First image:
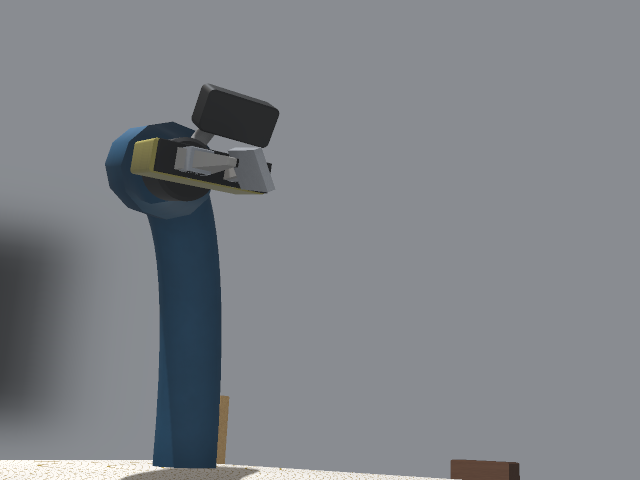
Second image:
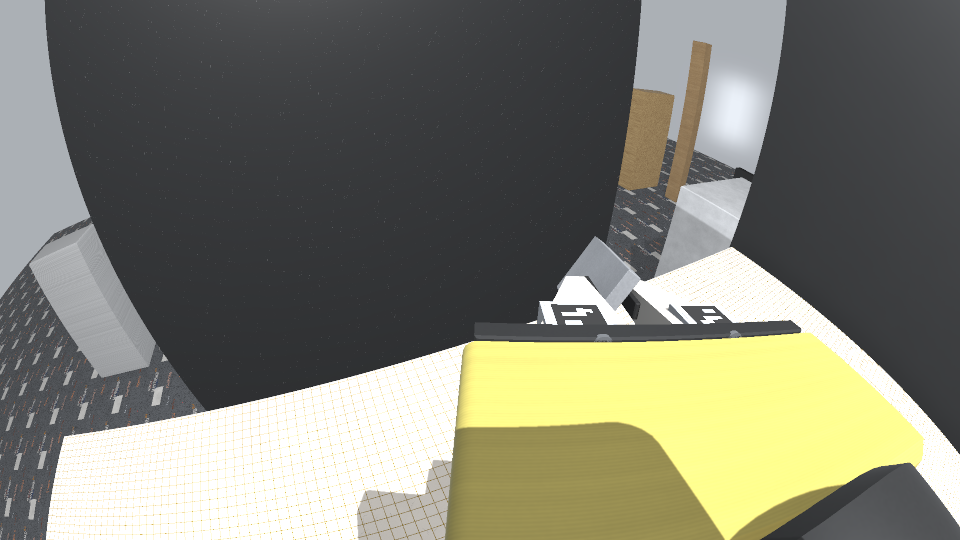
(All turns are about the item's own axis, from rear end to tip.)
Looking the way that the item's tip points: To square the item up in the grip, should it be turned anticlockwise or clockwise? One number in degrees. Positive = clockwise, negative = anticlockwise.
-32
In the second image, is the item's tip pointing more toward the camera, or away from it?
away
